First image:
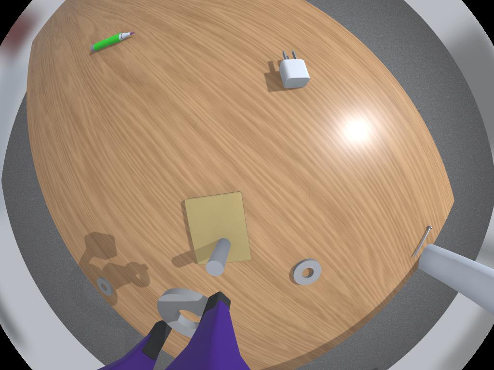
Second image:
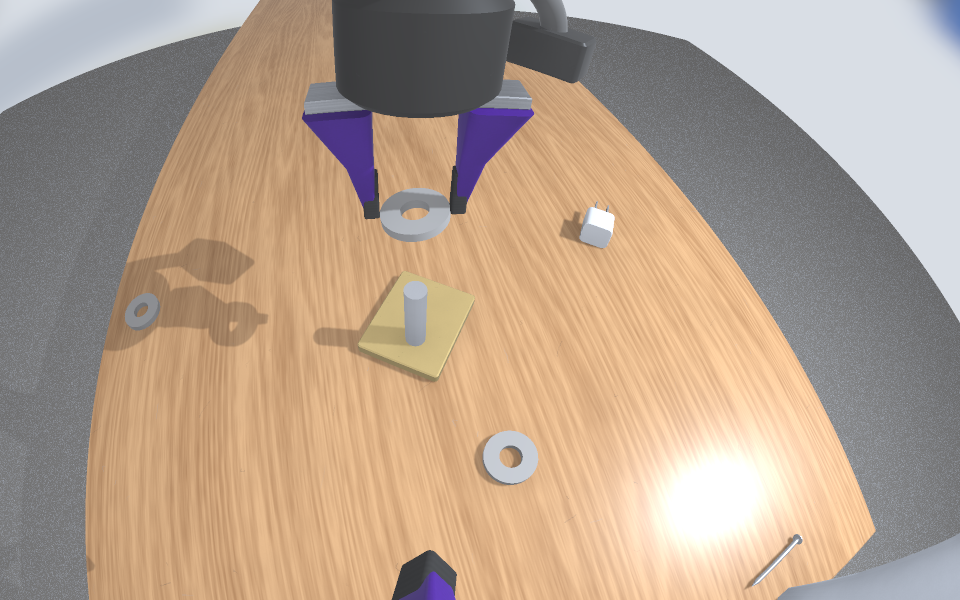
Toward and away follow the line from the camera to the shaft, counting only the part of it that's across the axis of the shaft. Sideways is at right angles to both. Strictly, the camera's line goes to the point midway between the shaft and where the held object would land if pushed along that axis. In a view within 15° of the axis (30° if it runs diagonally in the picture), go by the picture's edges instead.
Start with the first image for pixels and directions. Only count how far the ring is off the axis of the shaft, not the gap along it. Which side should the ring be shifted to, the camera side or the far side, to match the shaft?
The far side, 1.6 mm.
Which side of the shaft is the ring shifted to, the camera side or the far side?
The camera side, 1.6 mm.
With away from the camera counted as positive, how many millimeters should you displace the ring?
1.6 mm
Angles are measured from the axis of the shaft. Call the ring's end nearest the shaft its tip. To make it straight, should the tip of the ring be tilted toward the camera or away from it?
The tip should be tilted 6° away from the camera.
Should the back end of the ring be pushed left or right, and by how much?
Right, 3°
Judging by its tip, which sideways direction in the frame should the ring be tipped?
Left
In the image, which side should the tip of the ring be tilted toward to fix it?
Left
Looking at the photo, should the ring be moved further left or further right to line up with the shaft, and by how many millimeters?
Further right, 2.9 mm
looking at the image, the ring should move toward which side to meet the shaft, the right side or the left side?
the right side
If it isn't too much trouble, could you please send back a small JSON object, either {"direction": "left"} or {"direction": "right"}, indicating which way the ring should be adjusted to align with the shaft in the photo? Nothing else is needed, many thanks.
{"direction": "right"}
